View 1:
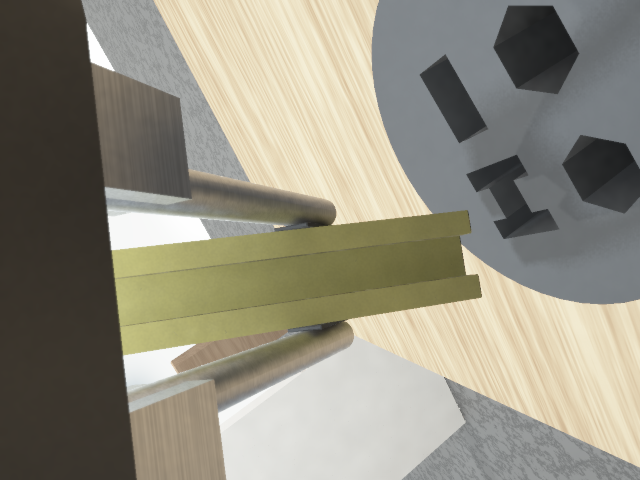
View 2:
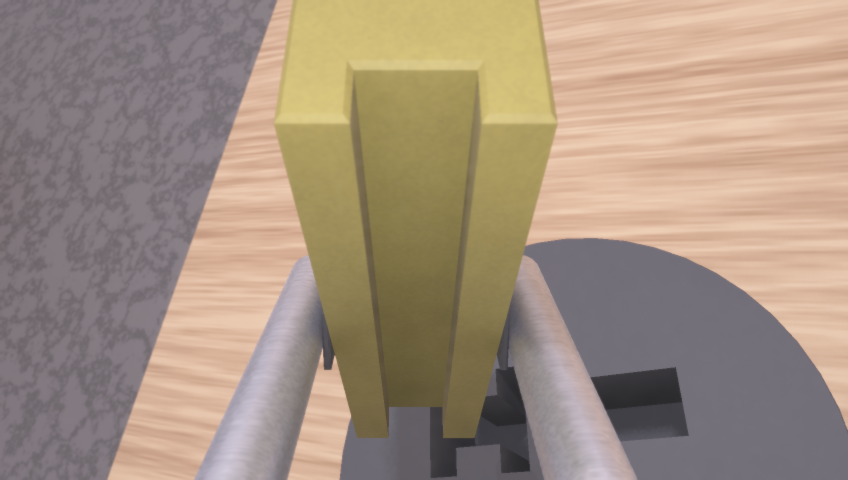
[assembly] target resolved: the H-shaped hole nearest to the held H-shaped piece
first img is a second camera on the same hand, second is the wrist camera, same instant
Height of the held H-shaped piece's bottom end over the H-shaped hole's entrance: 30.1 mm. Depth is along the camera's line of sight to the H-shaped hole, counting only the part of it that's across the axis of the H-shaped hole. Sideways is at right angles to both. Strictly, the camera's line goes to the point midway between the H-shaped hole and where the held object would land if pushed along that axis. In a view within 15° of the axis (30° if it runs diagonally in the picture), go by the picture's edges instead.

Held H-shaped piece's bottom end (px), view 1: x=454, y=256
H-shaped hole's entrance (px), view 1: x=509, y=200
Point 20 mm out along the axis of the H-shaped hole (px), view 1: x=472, y=226
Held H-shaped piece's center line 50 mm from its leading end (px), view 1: x=324, y=274
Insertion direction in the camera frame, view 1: [0.79, -0.51, 0.33]
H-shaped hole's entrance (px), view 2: x=476, y=421
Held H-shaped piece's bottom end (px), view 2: x=415, y=382
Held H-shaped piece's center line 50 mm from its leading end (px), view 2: x=415, y=296
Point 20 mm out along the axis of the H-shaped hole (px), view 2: x=451, y=406
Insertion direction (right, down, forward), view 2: [0.42, 0.43, 0.80]
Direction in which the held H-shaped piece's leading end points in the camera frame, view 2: [0.00, 0.54, 0.84]
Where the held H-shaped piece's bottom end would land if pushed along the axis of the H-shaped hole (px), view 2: x=457, y=407
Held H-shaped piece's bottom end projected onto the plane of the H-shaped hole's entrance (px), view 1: x=509, y=215

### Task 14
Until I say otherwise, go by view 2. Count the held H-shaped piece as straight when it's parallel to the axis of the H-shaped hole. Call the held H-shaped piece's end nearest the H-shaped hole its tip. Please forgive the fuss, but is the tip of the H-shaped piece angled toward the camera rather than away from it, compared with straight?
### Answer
No

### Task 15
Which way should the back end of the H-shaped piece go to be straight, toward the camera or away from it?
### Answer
Away from the camera, by 19°.

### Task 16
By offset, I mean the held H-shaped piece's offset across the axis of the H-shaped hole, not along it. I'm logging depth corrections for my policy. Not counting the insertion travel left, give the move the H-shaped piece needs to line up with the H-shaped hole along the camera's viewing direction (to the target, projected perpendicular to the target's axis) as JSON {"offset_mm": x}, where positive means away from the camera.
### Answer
{"offset_mm": -7.7}

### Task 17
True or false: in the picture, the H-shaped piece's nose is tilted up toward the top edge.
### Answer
False

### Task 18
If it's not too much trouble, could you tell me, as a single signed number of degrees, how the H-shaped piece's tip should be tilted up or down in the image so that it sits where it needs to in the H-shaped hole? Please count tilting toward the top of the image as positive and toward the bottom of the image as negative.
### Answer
+17°

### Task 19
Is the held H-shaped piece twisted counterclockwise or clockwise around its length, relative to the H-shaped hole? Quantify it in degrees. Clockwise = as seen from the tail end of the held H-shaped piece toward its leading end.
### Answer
Counterclockwise, 1 degree

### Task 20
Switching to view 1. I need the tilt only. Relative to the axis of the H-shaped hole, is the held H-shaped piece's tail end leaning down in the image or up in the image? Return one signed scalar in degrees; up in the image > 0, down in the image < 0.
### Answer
25

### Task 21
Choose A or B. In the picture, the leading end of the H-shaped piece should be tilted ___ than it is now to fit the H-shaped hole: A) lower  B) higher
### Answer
B
